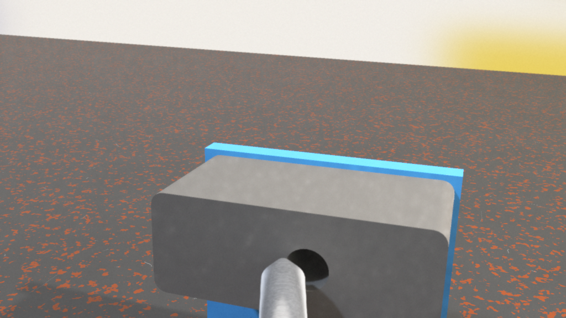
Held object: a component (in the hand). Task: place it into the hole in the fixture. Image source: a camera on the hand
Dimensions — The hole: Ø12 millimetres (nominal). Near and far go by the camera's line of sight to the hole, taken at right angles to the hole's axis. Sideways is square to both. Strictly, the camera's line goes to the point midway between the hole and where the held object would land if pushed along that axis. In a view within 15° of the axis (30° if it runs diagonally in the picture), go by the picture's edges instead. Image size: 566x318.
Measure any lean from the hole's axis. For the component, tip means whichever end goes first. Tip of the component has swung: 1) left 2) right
1

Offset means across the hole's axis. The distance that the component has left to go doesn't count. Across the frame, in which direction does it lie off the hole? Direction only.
left

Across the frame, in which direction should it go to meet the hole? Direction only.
right
